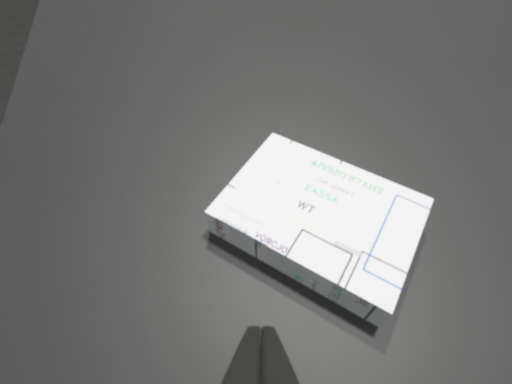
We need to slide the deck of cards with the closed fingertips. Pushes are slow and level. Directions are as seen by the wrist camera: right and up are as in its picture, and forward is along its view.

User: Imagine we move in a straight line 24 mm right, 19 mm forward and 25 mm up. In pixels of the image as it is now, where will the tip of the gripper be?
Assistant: (317, 252)

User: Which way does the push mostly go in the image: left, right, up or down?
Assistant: up

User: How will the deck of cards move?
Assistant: It slides, and turns counterclockwise by about 10° (seen from above).

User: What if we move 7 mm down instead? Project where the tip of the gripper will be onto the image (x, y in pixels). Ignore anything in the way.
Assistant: (260, 349)

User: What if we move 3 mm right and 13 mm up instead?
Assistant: (269, 296)

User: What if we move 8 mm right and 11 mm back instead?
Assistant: (285, 345)

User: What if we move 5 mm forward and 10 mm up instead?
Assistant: (260, 300)
